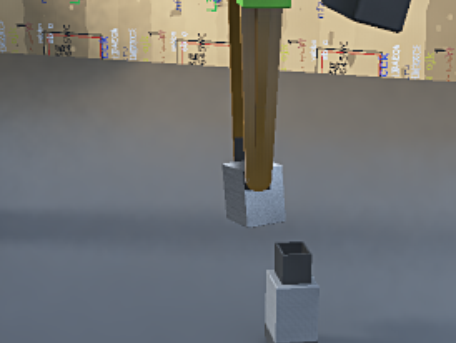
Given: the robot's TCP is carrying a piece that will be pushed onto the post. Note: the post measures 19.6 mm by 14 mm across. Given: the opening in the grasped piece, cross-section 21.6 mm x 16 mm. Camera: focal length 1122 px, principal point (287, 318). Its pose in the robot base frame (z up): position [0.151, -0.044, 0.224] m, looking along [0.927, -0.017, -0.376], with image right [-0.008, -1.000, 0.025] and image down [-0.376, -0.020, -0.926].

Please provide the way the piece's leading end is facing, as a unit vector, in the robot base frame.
[-0.07, -0.09, -0.99]
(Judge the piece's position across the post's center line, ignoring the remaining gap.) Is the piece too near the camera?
No
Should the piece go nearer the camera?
Yes
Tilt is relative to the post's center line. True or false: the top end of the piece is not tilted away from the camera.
False
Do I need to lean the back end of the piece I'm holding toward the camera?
Yes.
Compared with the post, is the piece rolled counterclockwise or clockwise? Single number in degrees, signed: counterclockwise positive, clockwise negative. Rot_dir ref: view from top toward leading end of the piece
14
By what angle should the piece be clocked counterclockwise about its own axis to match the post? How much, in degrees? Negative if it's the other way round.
-14
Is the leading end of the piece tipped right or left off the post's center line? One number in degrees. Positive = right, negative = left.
5
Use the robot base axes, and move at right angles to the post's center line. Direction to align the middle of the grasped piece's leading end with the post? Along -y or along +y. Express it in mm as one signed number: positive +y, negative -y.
-18.6
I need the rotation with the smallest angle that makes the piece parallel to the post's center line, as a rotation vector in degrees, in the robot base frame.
[5, -4, 0]
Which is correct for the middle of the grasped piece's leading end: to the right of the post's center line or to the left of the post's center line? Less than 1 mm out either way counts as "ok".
left
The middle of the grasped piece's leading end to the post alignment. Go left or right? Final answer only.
right
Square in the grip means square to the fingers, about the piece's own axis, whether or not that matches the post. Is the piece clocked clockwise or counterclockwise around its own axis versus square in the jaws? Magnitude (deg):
counterclockwise, 15°
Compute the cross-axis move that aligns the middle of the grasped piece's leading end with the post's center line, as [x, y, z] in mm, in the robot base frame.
[-26.3, -18.6, 0.0]
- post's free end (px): (293, 248)
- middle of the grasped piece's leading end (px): (255, 220)
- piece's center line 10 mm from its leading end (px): (254, 200)
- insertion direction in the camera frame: [-0.02, 0.93, 0.38]
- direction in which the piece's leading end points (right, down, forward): [0.07, 0.95, 0.31]
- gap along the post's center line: 5.5 mm
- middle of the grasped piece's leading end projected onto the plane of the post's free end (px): (255, 230)
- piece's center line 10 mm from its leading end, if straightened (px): (256, 201)
